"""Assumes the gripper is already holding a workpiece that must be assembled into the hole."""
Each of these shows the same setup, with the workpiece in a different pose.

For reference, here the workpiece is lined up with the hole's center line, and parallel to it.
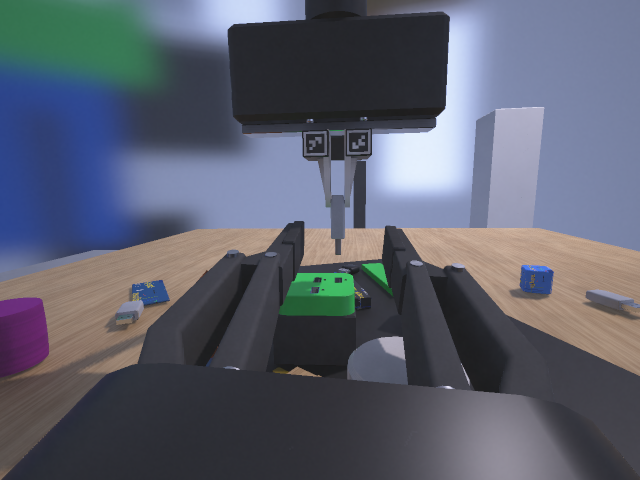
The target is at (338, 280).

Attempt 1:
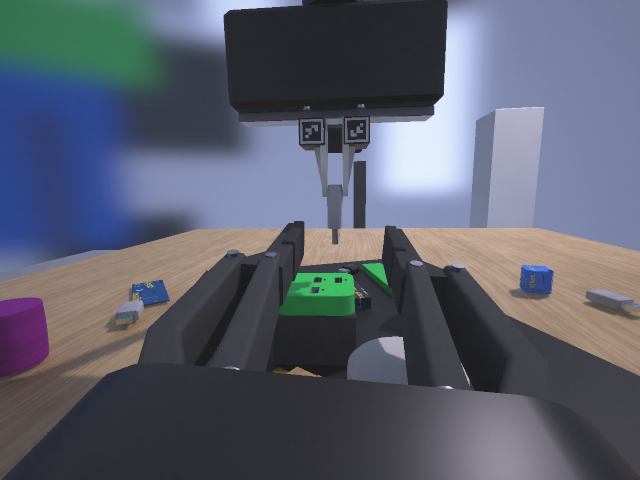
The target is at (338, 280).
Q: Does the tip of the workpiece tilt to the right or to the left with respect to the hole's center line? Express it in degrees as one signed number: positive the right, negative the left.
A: 0
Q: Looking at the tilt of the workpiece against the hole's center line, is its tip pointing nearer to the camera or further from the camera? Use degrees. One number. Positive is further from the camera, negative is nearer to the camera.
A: +2
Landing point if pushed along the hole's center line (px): (336, 279)

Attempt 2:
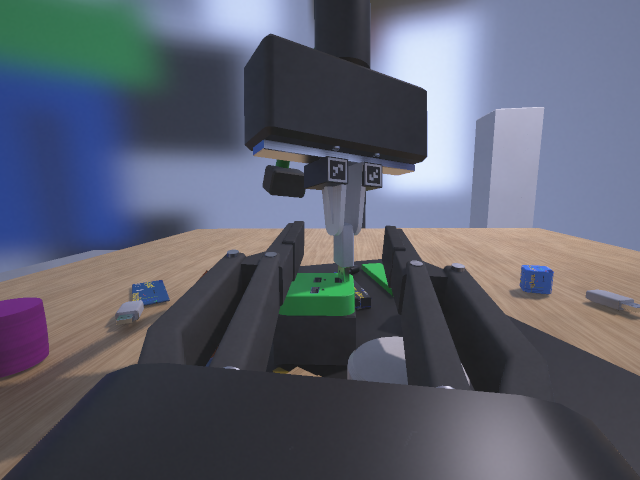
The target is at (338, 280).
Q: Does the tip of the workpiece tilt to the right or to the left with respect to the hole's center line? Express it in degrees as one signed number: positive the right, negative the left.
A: 0
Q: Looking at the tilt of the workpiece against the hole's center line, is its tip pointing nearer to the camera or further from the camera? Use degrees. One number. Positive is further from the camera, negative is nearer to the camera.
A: +4
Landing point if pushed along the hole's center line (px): (343, 279)

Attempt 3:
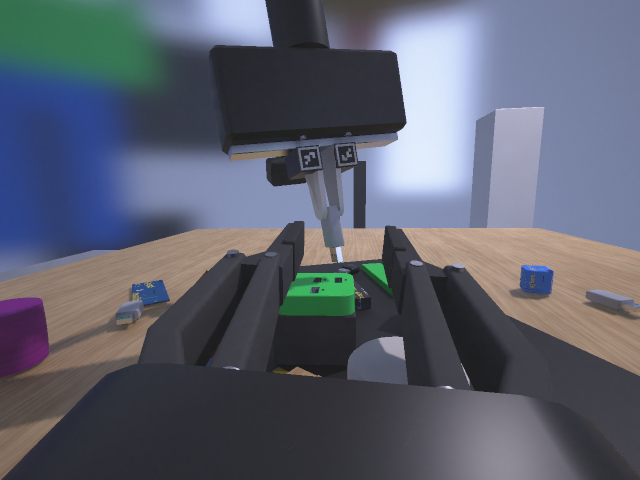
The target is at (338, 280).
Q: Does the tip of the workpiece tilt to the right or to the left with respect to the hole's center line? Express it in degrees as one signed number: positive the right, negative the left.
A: +9
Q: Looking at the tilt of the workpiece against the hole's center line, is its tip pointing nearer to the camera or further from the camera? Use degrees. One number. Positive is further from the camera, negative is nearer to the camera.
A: -5
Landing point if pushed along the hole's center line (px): (337, 277)

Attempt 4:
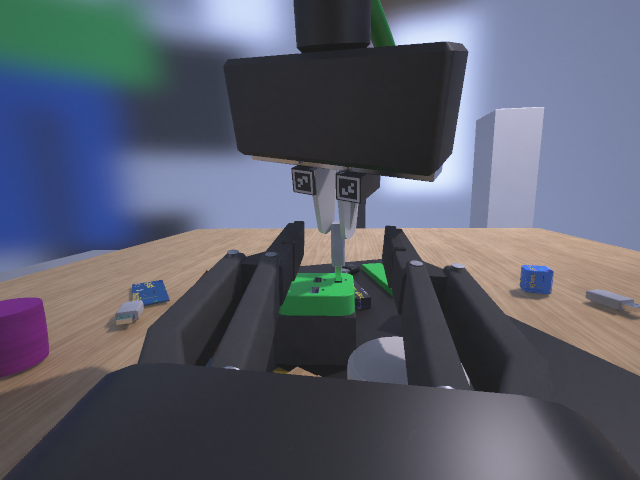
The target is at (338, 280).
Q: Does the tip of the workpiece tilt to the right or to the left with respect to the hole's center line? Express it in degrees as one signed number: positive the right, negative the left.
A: 0
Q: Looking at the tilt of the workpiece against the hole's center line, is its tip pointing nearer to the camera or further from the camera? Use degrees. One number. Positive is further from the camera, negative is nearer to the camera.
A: 0
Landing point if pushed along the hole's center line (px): (338, 279)

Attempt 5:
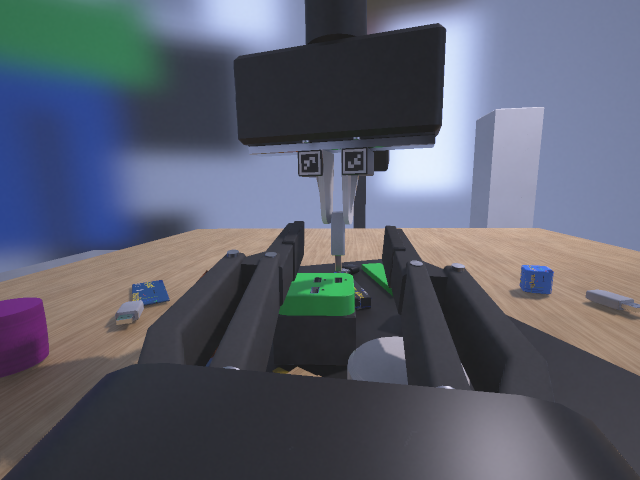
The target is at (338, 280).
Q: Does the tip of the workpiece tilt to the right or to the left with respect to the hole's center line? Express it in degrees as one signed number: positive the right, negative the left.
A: 0
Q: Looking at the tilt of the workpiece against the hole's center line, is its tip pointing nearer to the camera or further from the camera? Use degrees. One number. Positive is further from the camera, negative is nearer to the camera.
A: 0
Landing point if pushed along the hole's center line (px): (338, 279)

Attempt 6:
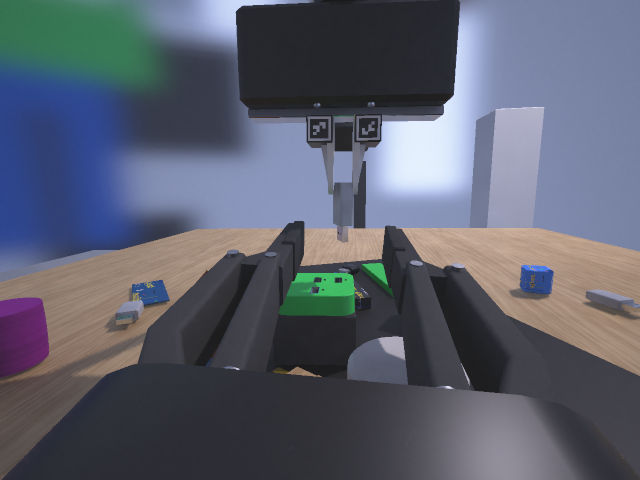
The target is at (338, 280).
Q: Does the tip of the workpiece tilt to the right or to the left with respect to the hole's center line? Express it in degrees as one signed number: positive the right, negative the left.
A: -1
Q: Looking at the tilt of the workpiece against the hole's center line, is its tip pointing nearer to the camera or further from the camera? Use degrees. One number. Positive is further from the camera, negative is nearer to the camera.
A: 0
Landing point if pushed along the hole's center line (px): (342, 279)

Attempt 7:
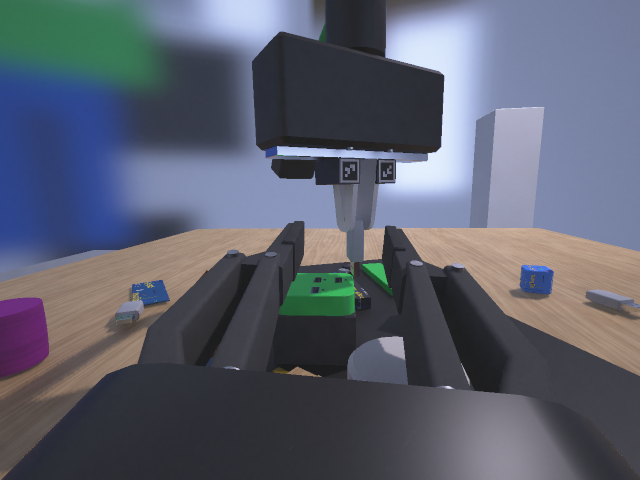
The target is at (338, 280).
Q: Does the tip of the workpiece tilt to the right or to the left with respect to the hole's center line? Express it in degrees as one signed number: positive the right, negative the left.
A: 0
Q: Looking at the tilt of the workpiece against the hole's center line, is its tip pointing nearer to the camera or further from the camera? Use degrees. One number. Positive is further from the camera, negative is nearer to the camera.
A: +3
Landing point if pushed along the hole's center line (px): (354, 277)
